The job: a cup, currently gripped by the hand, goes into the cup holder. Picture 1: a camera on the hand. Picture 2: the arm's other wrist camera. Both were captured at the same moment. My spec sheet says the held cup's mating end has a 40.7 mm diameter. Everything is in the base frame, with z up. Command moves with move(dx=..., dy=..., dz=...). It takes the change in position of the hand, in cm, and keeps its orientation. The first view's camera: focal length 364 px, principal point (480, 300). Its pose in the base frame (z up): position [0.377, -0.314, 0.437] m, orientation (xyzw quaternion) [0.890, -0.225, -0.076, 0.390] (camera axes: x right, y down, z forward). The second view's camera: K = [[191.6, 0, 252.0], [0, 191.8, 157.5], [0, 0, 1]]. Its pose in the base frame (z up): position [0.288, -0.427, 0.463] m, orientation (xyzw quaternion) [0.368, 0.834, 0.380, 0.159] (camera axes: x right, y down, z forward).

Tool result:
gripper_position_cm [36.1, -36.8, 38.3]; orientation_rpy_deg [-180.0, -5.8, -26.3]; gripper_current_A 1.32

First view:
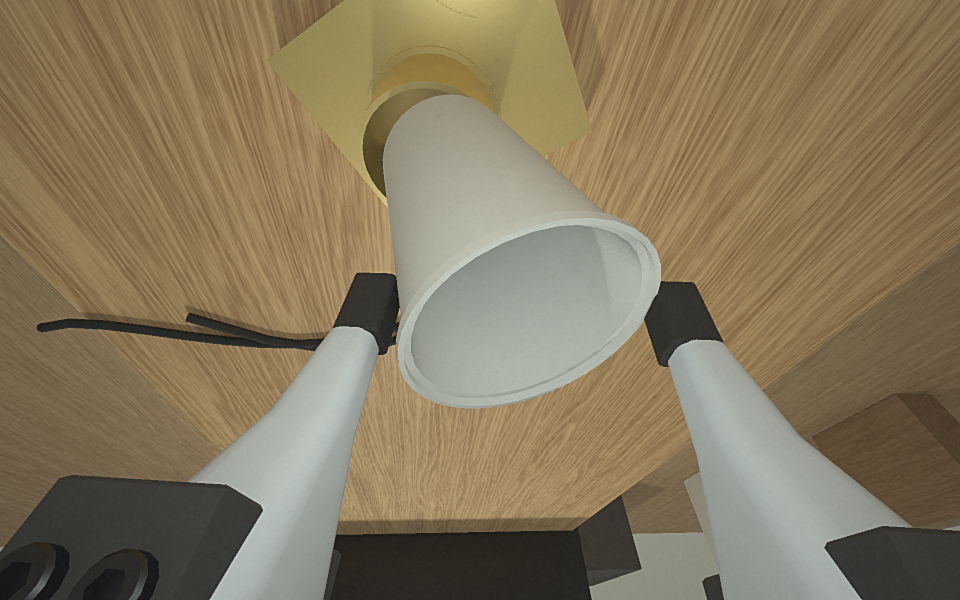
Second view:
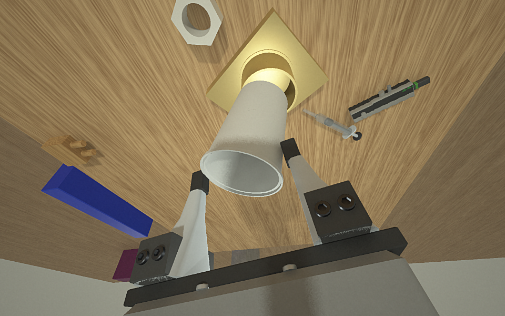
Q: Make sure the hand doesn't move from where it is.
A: move(dx=0.0, dy=0.0, dz=0.0)
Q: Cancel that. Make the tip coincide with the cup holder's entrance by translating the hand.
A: move(dx=-0.6, dy=0.2, dz=-0.5)
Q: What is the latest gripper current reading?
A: 1.32 A
